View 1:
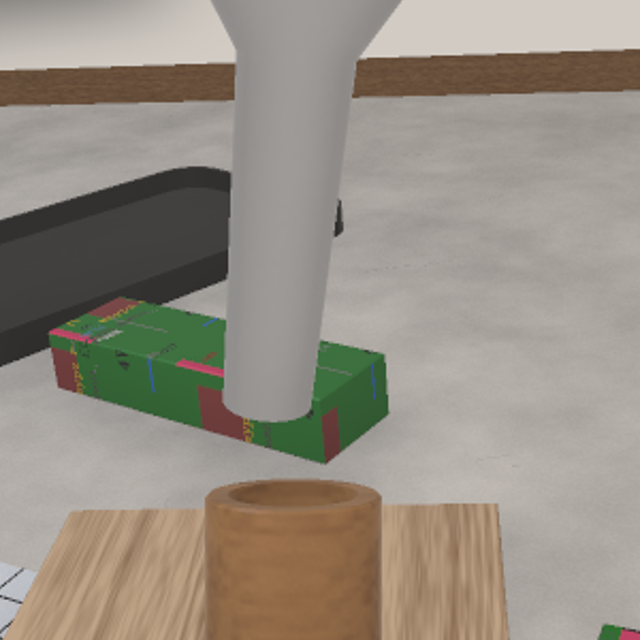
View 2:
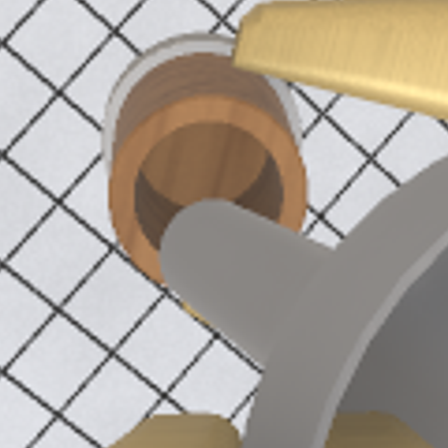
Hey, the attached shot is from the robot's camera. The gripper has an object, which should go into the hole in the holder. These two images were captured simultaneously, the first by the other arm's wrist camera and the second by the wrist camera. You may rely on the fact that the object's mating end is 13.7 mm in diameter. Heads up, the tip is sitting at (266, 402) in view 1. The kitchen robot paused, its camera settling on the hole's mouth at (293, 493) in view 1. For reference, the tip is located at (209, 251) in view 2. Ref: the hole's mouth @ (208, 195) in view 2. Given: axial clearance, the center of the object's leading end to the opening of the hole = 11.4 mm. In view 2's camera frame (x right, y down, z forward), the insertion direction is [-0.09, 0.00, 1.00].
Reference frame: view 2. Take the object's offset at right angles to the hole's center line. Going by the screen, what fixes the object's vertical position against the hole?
Bring it higher
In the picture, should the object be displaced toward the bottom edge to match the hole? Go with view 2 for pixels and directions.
No
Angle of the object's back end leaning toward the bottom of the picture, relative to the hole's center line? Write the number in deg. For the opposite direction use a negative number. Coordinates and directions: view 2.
-0.6
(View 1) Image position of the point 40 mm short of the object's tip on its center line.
(294, 82)
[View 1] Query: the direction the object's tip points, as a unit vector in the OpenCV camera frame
[-0.09, 0.95, 0.31]
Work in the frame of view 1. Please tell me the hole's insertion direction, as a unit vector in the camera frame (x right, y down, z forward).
[0.00, 1.00, 0.00]
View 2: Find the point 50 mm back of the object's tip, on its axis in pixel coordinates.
(420, 384)
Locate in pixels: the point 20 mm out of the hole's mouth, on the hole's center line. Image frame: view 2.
(213, 239)
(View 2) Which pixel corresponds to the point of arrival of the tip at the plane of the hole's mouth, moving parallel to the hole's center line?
(206, 225)
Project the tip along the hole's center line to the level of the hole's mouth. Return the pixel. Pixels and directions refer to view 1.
(267, 494)
